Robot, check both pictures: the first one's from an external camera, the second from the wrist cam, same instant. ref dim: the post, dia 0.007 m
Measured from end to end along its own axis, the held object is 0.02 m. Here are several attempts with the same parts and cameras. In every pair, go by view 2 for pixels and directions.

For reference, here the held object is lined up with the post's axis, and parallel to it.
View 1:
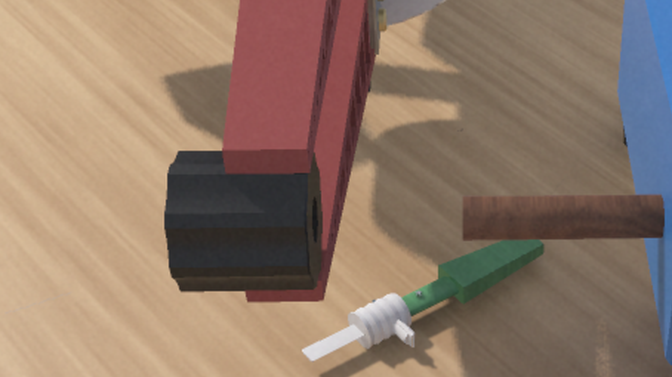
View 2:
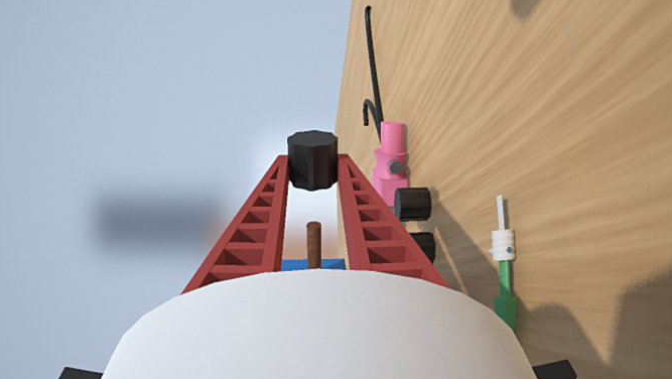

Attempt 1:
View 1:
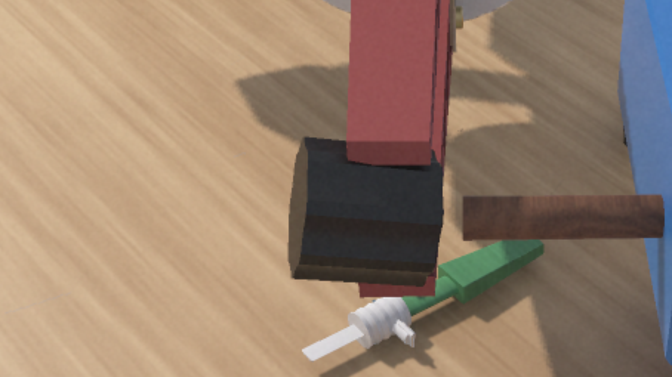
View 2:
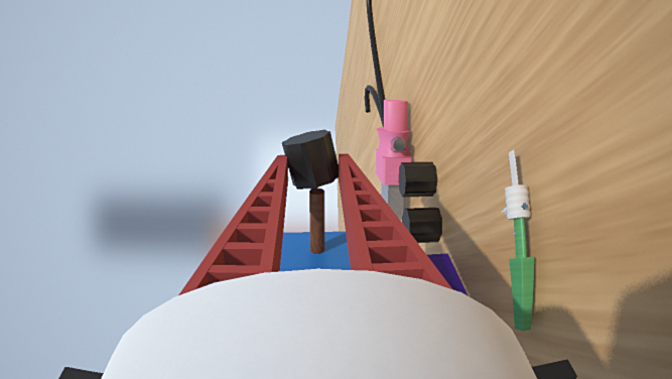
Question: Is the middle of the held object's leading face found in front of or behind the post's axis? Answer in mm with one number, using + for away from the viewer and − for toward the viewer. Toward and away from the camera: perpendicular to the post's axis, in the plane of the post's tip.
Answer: 0

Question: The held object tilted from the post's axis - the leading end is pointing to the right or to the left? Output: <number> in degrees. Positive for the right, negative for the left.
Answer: +13

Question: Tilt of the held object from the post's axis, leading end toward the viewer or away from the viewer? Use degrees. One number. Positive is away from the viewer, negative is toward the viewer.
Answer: -7

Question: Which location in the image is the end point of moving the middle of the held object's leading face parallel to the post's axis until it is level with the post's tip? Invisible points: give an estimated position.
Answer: (317,191)

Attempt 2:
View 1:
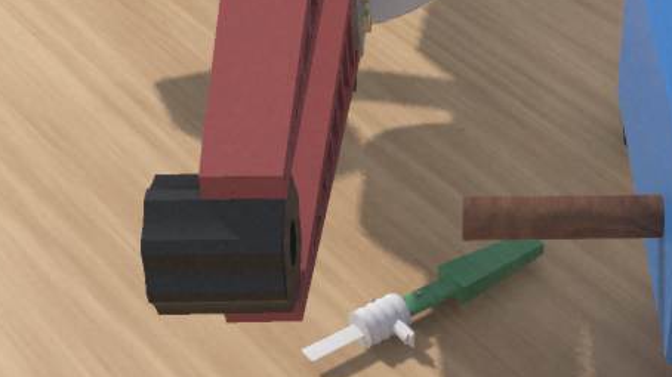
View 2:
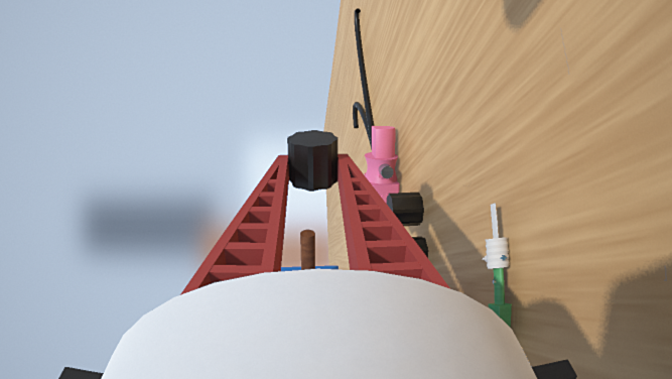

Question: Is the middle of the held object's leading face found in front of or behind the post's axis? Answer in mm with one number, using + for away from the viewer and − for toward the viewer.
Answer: +2

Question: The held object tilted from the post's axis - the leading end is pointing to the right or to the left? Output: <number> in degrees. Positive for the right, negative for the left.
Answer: 0

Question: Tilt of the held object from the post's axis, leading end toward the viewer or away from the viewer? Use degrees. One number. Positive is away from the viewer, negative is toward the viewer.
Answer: 0

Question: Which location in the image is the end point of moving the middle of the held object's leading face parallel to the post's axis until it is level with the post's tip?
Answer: (314,231)

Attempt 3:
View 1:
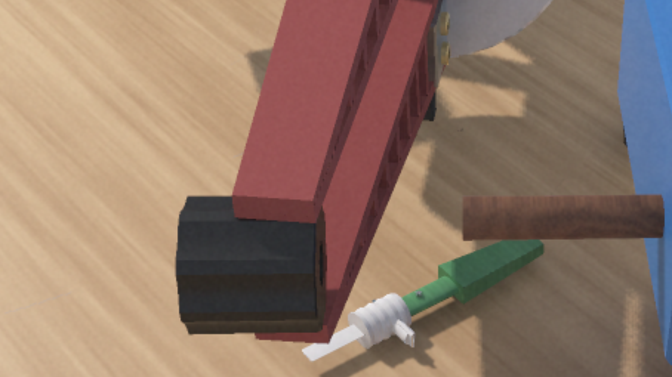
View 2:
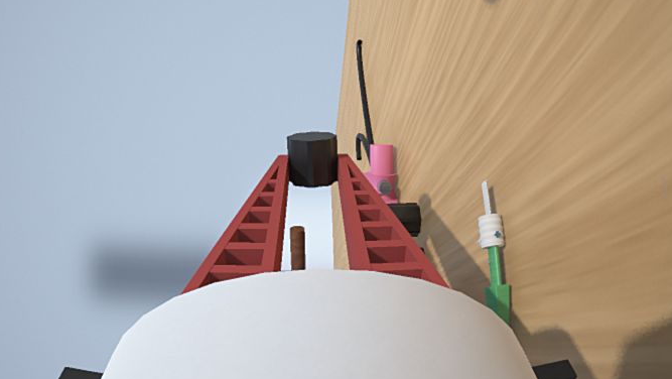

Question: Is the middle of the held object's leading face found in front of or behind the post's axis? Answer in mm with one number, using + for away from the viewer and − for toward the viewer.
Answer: +1

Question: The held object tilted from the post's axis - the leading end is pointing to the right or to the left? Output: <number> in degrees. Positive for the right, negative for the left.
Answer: +1

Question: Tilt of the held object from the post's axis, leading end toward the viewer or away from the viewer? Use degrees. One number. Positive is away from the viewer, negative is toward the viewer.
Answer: -1

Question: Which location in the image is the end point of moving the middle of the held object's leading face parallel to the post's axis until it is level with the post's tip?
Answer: (314,227)

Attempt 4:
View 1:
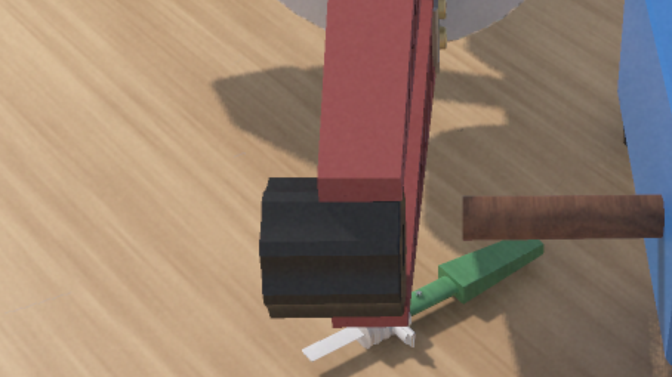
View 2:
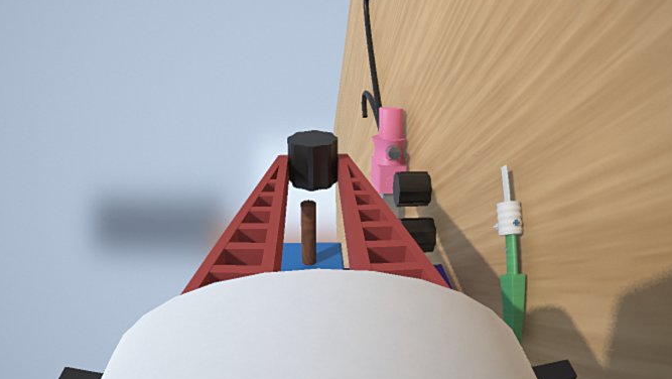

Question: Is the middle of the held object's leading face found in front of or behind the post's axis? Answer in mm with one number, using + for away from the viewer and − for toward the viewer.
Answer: +4

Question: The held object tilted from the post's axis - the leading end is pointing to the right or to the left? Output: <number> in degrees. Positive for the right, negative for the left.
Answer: 0

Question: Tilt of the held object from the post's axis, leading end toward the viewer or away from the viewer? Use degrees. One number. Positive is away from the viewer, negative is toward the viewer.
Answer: 0

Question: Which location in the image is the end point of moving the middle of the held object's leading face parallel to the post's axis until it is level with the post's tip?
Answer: (313,199)
